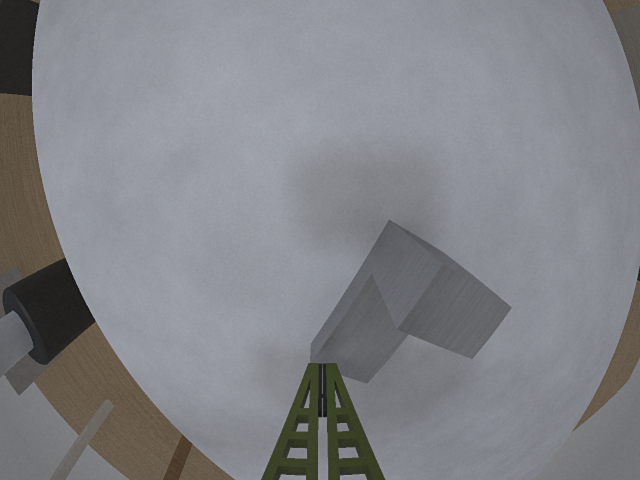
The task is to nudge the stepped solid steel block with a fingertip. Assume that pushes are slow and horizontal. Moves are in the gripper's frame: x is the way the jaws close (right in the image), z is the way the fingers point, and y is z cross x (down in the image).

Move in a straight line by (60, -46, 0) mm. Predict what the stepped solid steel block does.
It slides, and turns counterclockwise by about 30° (seen from above).
